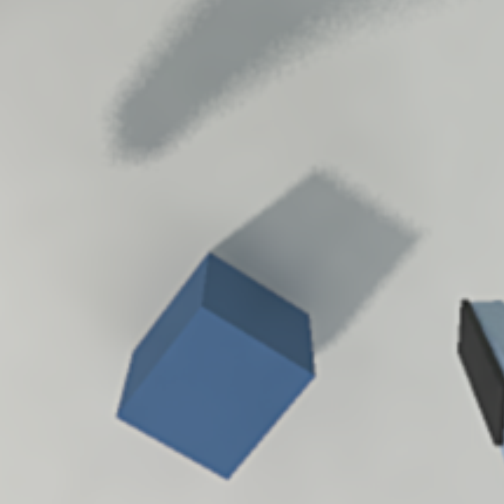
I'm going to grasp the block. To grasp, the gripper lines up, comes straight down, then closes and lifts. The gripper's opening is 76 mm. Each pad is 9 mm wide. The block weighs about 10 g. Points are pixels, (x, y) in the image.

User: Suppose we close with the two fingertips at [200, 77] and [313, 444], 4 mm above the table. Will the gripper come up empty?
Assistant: Yes.
